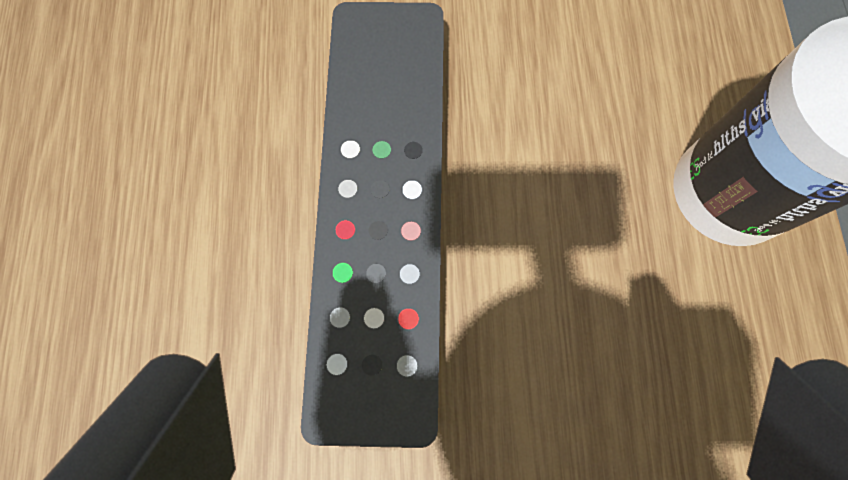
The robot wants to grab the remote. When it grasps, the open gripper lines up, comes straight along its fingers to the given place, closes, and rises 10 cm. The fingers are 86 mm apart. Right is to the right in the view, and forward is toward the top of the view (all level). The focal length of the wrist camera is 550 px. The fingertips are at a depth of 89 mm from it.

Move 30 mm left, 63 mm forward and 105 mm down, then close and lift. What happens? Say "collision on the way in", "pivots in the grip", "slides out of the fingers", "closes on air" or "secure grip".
secure grip
